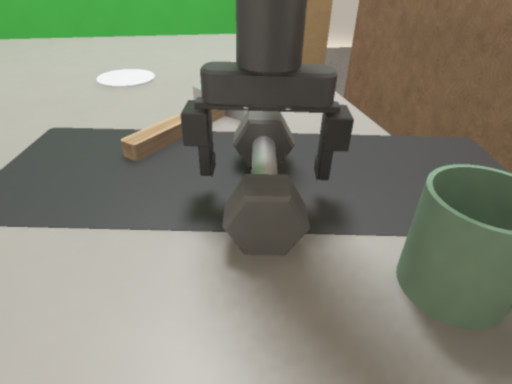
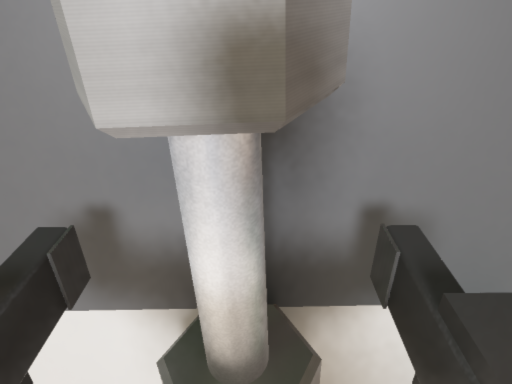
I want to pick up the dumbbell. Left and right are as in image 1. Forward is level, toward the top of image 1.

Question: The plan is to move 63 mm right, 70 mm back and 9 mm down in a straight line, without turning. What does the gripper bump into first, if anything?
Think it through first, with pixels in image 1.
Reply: Path of the gripper's tip: (264, 172) to (344, 228)
Height above the table: 26 mm to 18 mm
After 51 mm, a finger hits the dumbbell at (245, 178).
Answer: The dumbbell
